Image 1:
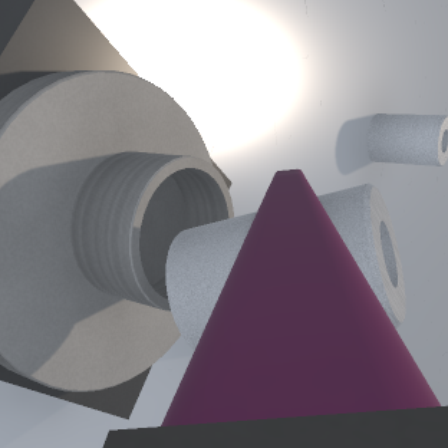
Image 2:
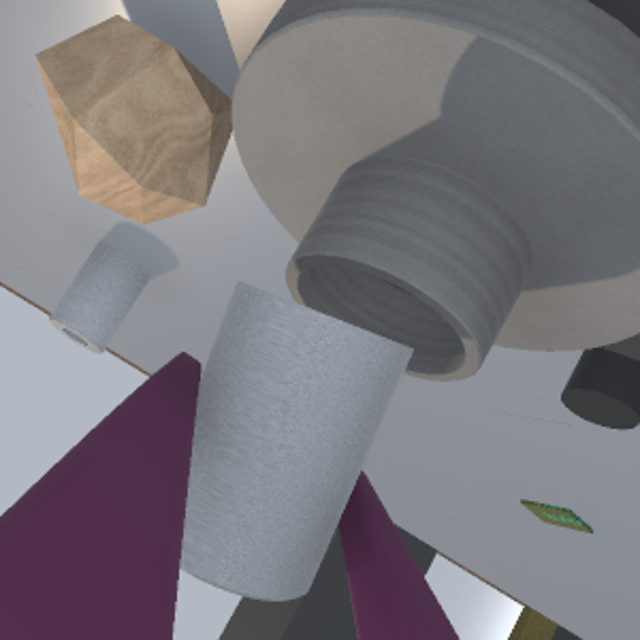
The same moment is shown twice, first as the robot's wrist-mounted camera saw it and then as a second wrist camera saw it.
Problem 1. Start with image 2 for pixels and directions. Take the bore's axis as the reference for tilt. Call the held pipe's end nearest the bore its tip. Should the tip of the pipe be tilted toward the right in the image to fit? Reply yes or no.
yes
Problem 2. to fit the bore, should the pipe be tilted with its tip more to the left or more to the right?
right
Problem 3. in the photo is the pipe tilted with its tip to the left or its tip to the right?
left
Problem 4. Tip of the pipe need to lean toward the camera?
No
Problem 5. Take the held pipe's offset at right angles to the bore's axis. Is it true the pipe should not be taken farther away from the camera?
No
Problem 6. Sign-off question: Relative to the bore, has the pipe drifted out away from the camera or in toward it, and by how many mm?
In toward the camera, 10.4 mm
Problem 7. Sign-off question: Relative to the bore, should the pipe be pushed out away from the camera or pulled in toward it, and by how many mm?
Out away from the camera, 10.4 mm
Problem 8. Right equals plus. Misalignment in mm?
-9.5 mm
